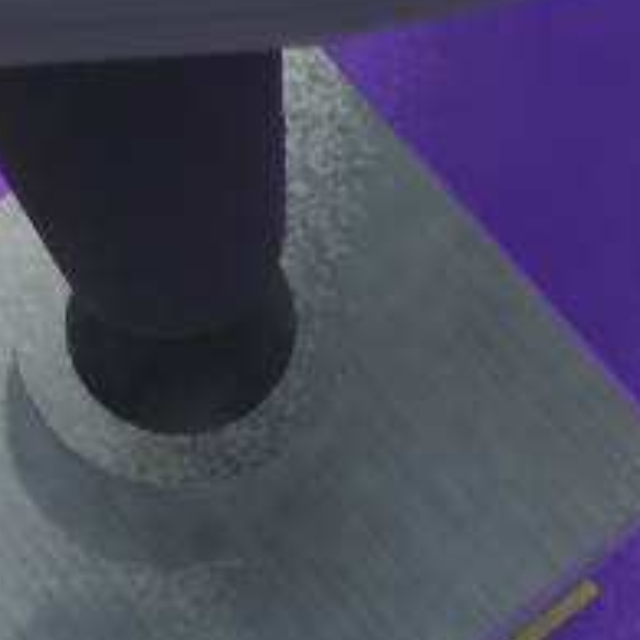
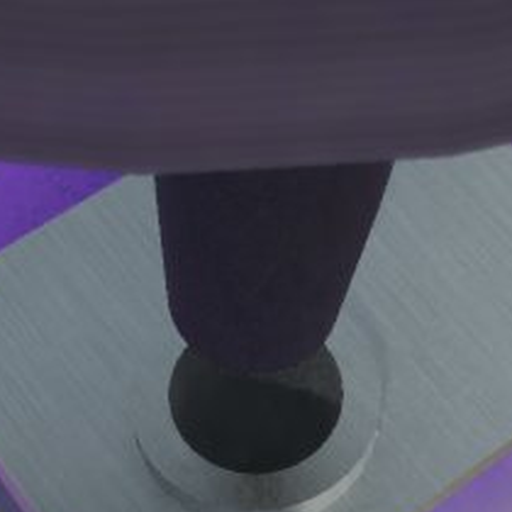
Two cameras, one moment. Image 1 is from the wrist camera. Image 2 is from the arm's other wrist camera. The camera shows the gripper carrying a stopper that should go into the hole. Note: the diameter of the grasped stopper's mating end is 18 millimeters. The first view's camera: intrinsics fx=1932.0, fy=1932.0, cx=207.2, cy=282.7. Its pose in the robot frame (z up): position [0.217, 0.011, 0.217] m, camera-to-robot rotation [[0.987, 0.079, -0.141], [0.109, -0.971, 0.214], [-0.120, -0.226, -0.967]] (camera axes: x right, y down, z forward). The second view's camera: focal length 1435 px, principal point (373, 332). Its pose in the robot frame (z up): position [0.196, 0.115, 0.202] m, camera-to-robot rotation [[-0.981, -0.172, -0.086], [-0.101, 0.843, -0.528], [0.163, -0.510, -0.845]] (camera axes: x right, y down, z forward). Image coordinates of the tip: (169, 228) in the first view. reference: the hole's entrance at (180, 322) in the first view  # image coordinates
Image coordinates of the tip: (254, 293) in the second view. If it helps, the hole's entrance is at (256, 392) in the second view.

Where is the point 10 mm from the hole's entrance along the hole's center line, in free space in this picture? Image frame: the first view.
(176, 283)

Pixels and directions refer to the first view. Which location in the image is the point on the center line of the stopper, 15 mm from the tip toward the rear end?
(143, 137)

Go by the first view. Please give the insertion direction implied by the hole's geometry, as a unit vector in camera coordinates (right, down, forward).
[0.01, 0.31, 0.95]

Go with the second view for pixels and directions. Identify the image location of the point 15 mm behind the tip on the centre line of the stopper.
(264, 216)

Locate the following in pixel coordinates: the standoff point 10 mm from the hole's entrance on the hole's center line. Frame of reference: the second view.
(254, 351)

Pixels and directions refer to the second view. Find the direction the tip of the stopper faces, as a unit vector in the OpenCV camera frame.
[-0.13, 0.40, 0.91]

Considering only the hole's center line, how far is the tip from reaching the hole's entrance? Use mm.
22 mm

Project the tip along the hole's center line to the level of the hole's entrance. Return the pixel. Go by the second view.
(257, 392)

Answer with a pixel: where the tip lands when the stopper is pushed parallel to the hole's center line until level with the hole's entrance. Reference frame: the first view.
(178, 322)

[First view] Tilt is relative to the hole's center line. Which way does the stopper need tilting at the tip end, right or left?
Left

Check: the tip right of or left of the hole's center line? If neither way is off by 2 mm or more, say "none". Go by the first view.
none

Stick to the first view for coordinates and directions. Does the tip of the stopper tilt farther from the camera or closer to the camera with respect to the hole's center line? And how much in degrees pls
2.7 degrees closer

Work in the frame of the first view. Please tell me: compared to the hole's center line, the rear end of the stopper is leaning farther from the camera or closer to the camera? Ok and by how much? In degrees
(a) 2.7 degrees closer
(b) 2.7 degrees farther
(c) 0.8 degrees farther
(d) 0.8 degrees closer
b

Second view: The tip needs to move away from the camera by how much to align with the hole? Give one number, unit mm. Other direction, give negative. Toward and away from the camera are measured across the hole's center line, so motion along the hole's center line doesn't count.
0
